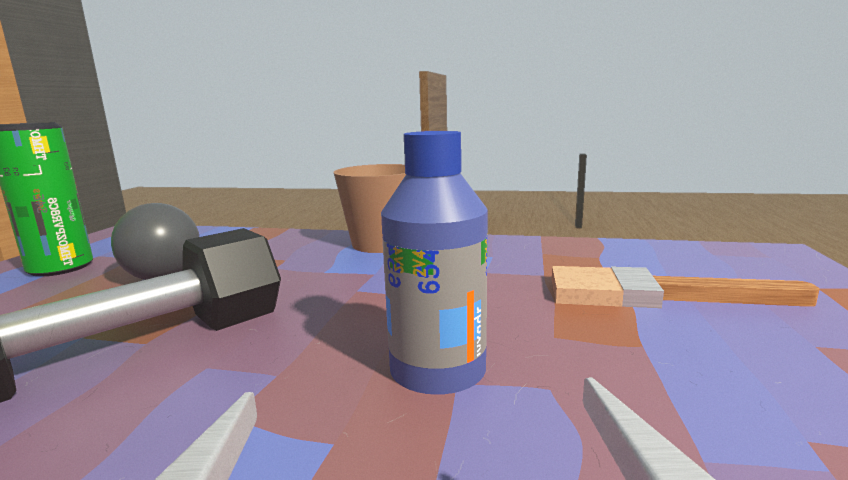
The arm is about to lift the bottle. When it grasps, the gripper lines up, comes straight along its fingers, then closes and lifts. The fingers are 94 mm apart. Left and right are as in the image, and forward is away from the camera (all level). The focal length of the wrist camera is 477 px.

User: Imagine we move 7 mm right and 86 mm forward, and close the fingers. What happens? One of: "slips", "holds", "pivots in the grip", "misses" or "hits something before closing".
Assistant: misses

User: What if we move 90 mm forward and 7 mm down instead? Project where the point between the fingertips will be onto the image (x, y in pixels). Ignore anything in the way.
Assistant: (422, 295)

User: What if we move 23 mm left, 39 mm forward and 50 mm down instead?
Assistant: (366, 448)

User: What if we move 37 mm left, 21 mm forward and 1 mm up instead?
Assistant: (308, 360)
